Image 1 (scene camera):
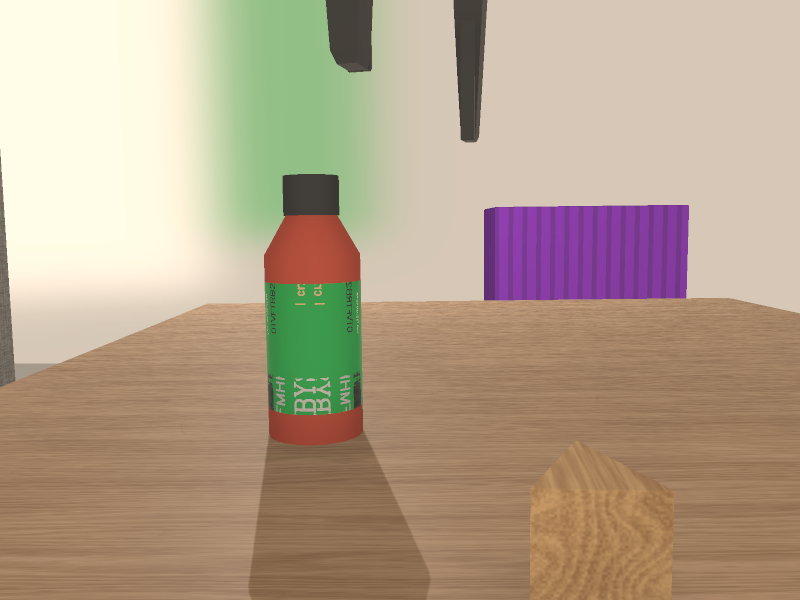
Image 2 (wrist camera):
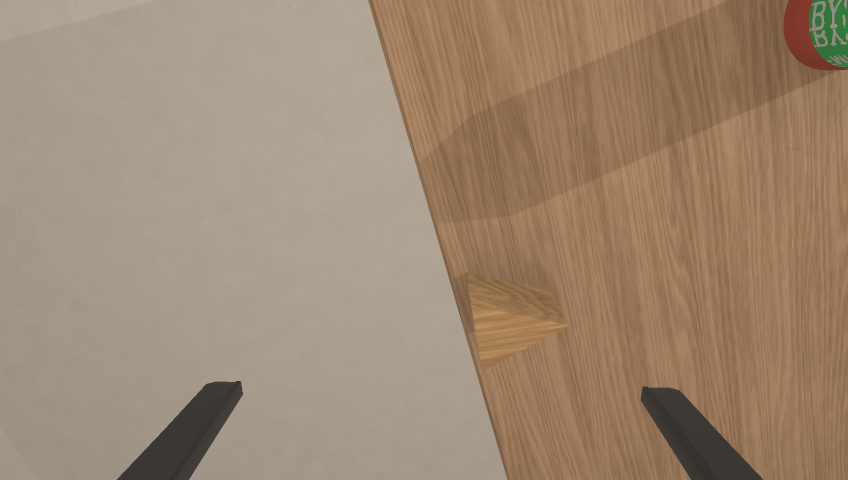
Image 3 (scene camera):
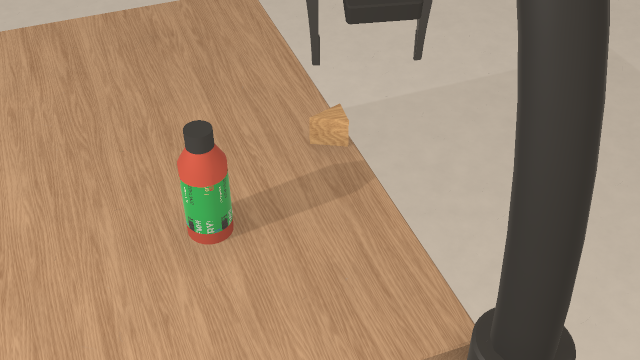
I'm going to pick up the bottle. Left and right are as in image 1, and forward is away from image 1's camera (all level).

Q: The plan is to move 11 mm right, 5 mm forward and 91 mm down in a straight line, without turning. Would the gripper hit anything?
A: No
